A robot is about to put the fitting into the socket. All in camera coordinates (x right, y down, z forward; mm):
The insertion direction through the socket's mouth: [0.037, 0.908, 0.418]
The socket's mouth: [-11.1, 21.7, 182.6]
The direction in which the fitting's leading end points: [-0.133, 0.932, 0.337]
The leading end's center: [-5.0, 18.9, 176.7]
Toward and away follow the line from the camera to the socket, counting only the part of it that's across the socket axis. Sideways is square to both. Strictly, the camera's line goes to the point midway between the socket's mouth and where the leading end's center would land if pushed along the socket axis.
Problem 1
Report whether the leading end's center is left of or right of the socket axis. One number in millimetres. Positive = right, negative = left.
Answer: 6
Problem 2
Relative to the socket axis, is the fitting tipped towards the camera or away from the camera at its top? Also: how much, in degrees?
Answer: 4 deg away
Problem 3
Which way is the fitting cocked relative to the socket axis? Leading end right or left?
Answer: left
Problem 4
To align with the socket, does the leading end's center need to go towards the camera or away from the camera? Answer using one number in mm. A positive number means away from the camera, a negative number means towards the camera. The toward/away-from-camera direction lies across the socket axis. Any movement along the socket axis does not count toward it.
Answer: 5
